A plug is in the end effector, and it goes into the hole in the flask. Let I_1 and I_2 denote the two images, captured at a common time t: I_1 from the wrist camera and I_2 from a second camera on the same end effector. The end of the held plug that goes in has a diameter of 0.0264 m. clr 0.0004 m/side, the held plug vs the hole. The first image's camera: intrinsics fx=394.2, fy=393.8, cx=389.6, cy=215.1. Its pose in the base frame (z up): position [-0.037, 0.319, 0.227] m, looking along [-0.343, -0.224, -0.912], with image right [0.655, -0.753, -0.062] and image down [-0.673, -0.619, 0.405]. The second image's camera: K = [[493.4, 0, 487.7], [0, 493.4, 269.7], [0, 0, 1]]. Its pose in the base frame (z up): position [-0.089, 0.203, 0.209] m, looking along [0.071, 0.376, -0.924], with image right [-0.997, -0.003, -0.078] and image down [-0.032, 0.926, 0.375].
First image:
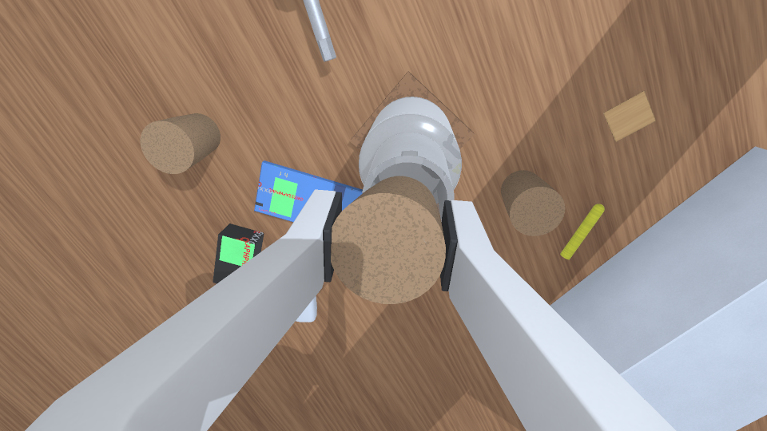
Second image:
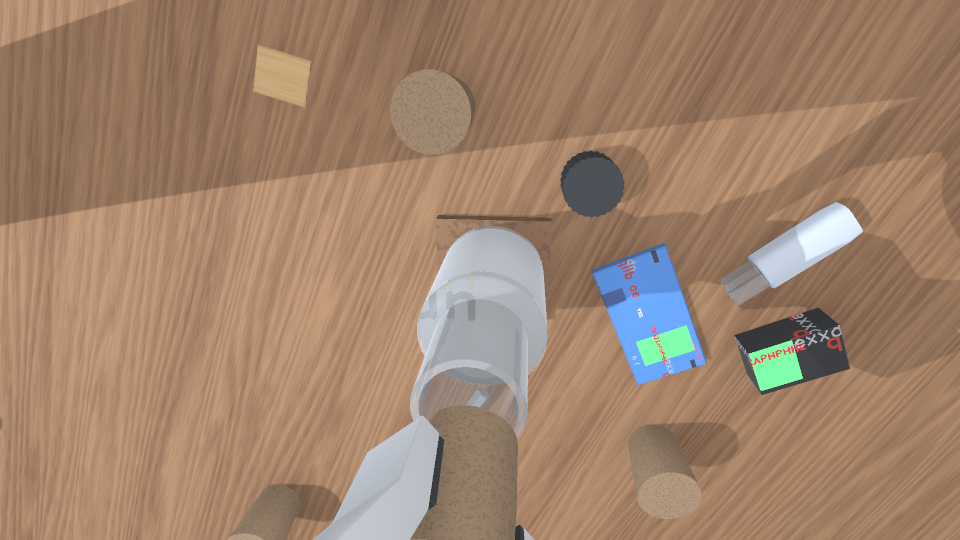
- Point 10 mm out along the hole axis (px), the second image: (463,435)
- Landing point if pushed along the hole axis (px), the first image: (401,201)
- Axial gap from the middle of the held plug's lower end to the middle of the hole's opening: 9.7 mm
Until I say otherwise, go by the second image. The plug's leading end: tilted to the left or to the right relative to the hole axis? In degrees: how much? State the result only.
Right, 2.7°
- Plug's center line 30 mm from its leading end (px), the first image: (388,244)
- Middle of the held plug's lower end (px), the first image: (400,212)
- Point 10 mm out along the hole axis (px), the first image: (407,212)
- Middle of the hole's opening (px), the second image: (468,410)
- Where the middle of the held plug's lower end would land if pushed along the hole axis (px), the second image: (474,415)
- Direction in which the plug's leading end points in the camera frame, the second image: [0.15, -0.50, 0.86]
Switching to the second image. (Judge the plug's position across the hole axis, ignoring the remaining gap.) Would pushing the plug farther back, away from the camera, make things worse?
Yes
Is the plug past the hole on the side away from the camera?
Yes
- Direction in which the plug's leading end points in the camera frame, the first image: [0.12, -0.27, 0.96]
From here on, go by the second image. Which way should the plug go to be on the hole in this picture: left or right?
left
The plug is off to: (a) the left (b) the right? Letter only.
b
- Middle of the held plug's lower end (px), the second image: (470,440)
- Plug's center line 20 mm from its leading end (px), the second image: (454,513)
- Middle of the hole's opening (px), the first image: (407,200)
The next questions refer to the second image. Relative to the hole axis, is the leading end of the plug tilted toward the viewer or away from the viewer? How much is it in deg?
Toward, 8.4°
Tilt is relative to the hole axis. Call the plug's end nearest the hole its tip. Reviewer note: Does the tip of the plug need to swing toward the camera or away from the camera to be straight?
The tip needs to swing 8.4° away from the camera.
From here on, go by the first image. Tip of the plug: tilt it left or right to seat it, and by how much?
Left by 3.9°
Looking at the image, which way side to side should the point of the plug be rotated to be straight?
Left
